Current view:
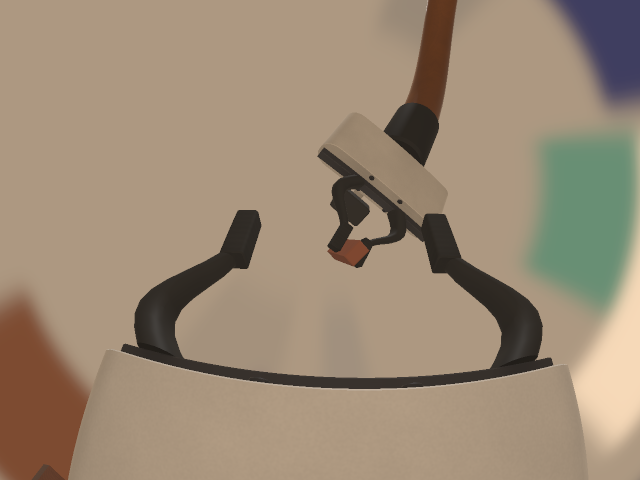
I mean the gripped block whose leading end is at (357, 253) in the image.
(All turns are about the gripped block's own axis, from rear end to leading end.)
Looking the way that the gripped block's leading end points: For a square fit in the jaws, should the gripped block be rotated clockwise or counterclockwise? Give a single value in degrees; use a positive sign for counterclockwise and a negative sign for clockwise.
-10

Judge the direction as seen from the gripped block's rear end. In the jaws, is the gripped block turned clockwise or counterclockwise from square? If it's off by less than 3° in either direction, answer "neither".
Counterclockwise

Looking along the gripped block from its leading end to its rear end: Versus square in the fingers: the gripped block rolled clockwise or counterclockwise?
Clockwise

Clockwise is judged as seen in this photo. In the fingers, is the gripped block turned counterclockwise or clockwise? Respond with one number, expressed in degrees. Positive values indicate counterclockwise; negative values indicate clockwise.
-10
